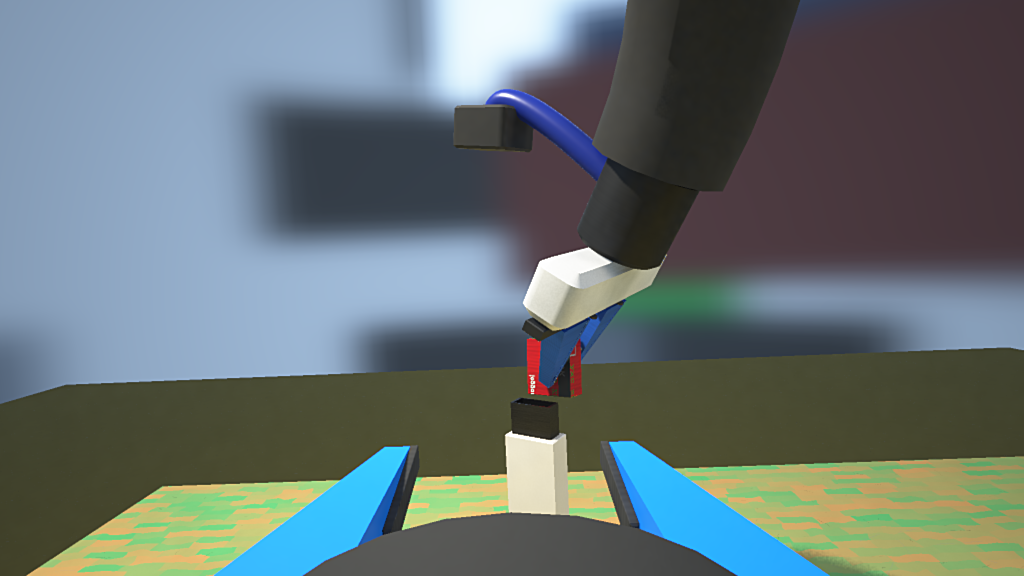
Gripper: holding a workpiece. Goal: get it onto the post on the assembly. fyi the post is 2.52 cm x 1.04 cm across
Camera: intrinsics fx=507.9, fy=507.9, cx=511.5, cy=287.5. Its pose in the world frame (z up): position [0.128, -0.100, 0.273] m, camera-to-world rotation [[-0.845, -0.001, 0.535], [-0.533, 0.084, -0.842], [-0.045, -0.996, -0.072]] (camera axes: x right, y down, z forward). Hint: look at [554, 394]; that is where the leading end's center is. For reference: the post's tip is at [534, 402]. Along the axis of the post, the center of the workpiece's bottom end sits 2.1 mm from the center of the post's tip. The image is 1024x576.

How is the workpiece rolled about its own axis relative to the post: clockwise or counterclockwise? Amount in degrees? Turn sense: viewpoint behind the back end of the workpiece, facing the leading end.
2.6 deg clockwise
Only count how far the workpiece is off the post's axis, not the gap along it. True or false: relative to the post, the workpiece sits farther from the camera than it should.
True
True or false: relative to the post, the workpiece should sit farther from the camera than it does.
False
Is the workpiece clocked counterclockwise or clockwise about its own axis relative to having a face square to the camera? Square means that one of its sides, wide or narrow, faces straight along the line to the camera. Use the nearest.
Clockwise
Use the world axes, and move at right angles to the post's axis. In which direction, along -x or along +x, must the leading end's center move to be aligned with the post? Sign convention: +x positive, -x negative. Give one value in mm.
7
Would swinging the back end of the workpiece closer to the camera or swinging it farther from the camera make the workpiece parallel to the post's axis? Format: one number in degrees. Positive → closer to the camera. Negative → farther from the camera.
6.6
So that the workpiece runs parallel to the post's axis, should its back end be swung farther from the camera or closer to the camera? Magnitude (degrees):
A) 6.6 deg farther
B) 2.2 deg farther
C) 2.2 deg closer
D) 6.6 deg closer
D
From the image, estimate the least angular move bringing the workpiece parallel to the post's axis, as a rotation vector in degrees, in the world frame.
[-6, -2, 0]
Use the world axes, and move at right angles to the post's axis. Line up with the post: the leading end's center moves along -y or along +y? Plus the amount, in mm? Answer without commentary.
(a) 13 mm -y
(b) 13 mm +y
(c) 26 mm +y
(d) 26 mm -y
b
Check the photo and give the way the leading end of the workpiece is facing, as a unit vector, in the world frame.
[-0.04, 0.11, -0.99]
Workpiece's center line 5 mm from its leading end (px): [554, 385]
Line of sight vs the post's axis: 73.1 deg
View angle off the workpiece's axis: 80.6 deg
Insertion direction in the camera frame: [0.04, 1.00, 0.07]
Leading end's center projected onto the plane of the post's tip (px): [554, 397]
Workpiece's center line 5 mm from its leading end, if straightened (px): [554, 385]
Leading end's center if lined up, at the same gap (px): [533, 398]
